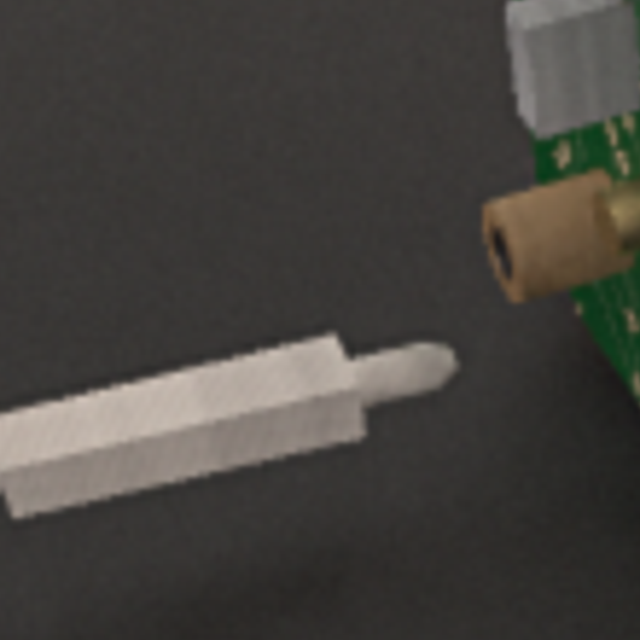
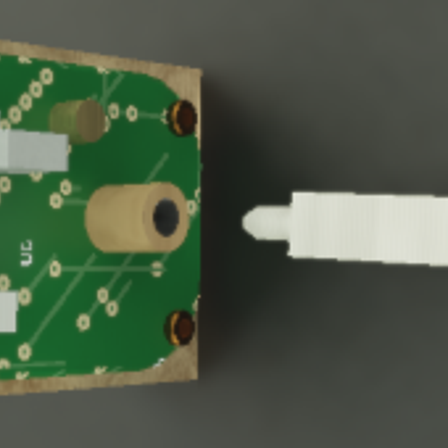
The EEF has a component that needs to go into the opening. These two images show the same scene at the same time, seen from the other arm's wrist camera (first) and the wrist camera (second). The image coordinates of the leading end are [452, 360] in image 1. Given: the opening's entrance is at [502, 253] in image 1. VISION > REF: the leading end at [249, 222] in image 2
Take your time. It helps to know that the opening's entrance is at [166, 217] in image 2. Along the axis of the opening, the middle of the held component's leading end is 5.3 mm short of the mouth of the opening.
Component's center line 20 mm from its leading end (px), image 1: [208, 418]
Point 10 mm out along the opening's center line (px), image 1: [382, 290]
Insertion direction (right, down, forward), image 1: [0.90, -0.32, 0.30]
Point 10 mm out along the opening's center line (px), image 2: [231, 216]
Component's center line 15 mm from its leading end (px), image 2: [350, 226]
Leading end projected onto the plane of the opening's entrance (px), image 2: [215, 222]
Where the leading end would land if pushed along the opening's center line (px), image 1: [513, 341]
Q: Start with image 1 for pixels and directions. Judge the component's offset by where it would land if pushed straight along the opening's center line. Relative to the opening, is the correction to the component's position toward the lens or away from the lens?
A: Toward the lens
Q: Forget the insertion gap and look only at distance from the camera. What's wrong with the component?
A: Too far from the camera.
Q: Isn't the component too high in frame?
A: No
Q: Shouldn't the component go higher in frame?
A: Yes
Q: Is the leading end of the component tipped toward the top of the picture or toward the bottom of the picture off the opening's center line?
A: Down
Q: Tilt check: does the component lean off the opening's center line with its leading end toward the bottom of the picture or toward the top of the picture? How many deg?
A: 4° down
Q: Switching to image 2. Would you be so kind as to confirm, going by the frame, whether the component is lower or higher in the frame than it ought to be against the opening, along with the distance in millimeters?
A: Lower, 0.8 mm
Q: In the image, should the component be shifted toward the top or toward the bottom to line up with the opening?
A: Toward the top
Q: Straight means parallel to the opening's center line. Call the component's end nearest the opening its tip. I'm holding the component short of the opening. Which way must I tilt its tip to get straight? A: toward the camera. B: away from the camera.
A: A
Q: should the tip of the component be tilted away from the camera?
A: no
